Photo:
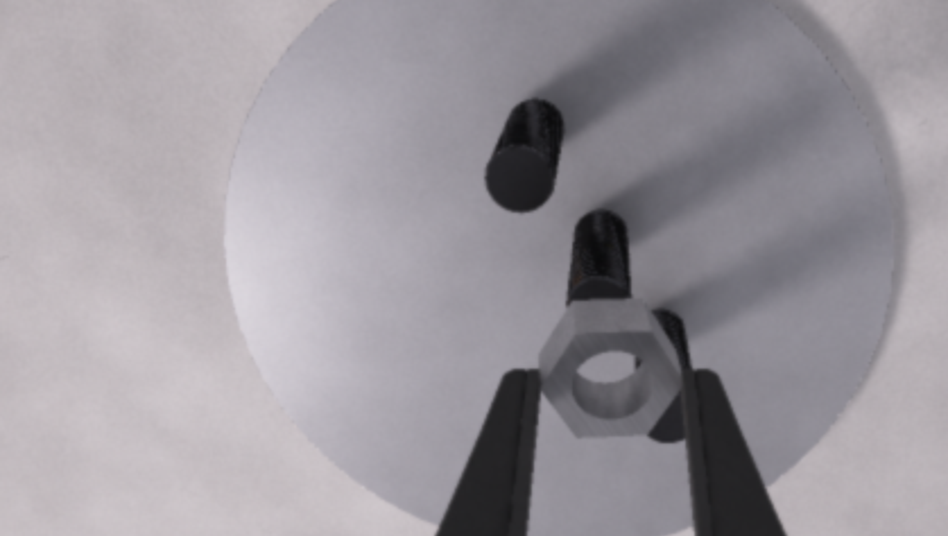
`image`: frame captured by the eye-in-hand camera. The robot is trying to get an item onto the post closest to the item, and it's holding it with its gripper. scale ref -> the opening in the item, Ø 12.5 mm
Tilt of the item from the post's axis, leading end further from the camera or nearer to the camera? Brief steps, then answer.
If it were straight, the item would be seen about 27° from end-on
It's seen about 32° from end-on
Its rear end leans 32 - 27 = 5° further from the camera, so its leading end points nearer to the camera
Answer: nearer

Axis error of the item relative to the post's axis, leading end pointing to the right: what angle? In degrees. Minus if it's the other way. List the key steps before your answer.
Leading end at (607, 350)
10 mm back along its center line: (612, 385)
If it were straight, that would be at (606, 381)
The difference has a component of 5.9 px to the right
At about 6.58 px/mm, that's 5.9 / 6.58 = 0.9 mm
Its rear end leans asin(0.9 / 10) = 5° that way, so its leading end points to the left
Answer: -5

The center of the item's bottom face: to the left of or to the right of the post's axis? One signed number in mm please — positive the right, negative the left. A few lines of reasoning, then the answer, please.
Leading end at (607, 350), post at (598, 307)
Gap along the axis ≈ 15.8 mm
Pushed straight on, it lands at (607, 309)
Its miss has a component of 8.5 px to the right
Scale that way ≈ 5.64 px/mm
Offset = 8.5 / 5.64 = 1.5 mm
Answer: 1.5

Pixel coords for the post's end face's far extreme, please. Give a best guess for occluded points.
(598, 336)

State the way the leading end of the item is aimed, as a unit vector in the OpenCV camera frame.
[-0.09, -0.51, 0.85]
